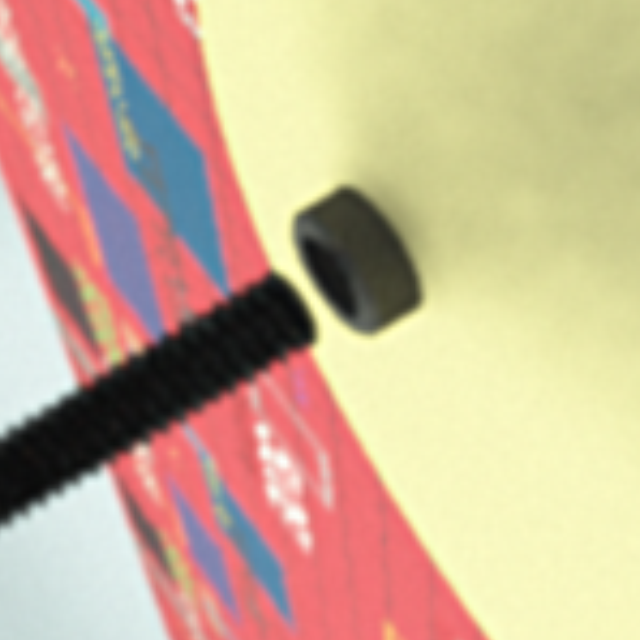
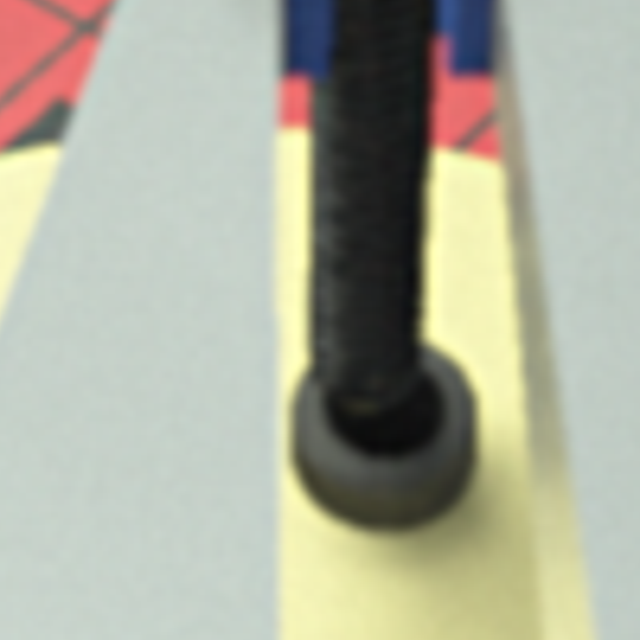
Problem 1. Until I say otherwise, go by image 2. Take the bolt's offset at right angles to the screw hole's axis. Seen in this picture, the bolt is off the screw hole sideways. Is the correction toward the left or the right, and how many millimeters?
Toward the right, 1.1 mm

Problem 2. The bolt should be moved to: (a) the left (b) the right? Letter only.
b

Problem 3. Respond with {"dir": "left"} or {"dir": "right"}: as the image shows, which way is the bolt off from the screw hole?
{"dir": "left"}

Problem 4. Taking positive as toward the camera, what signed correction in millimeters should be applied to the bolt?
+0.9 mm

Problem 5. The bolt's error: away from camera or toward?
Away from the camera.
